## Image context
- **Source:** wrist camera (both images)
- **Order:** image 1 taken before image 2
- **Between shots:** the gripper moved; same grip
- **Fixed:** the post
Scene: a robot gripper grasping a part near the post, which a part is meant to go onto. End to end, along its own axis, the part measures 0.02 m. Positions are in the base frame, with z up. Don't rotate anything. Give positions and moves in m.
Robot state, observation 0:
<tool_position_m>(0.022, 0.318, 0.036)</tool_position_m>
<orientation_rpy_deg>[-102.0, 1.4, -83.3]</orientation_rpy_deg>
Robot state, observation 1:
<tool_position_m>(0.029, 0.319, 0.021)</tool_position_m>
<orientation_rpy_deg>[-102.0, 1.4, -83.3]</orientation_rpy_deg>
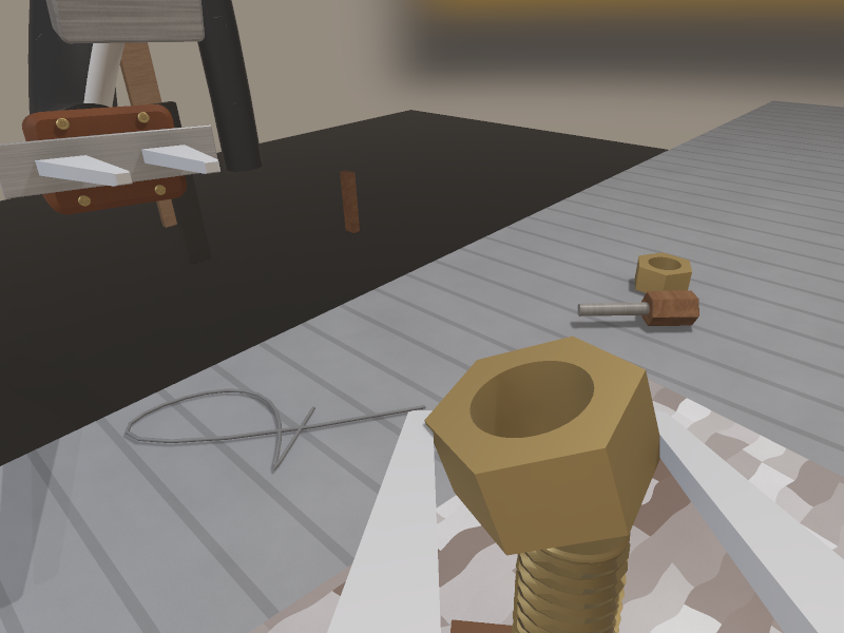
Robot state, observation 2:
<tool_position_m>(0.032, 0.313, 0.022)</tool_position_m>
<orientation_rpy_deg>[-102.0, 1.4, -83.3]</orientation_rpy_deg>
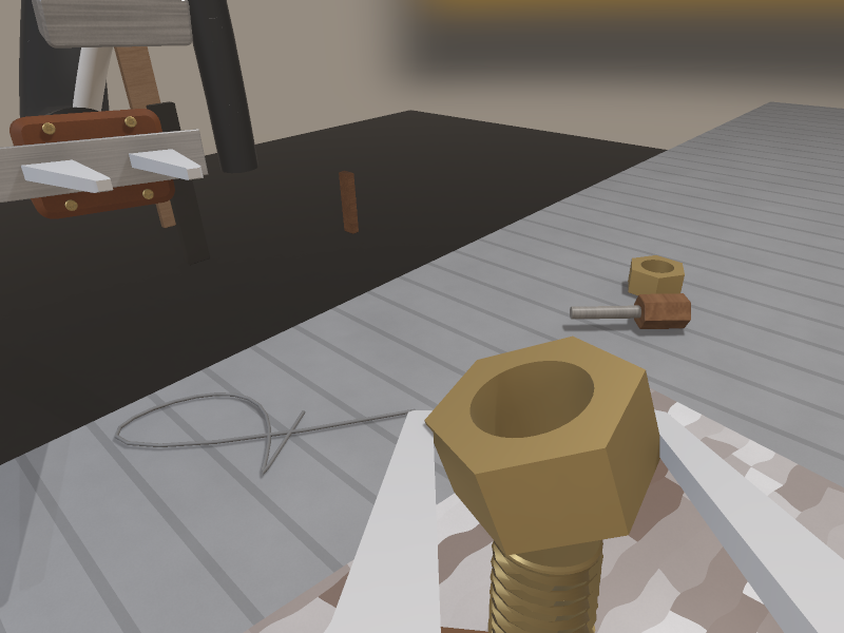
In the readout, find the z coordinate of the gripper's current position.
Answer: 0.022

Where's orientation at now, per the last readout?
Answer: [-102.0, 1.4, -83.3]

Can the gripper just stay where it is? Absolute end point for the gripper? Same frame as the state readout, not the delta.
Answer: (0.032, 0.313, 0.022)
